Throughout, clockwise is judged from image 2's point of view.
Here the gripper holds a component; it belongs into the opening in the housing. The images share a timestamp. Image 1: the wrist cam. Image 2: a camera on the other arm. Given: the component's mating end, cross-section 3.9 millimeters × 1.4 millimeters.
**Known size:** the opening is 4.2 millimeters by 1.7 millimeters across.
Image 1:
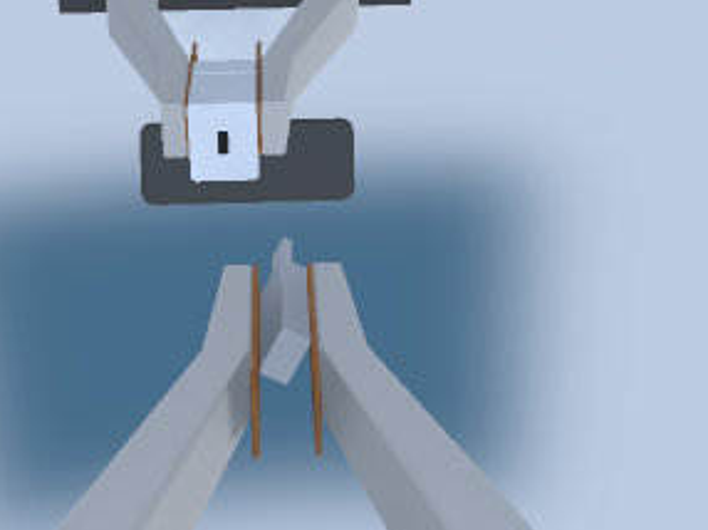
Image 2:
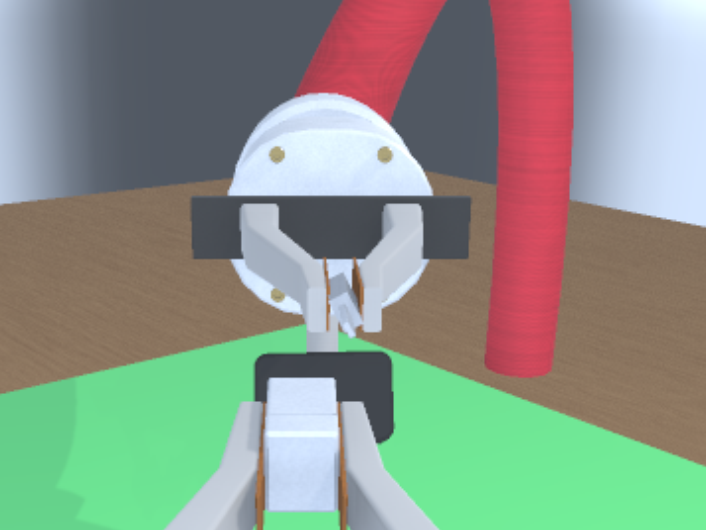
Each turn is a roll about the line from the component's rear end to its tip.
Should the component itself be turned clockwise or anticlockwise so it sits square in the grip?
clockwise
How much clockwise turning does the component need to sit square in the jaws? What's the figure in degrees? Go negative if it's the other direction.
28
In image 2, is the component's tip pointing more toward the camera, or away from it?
toward
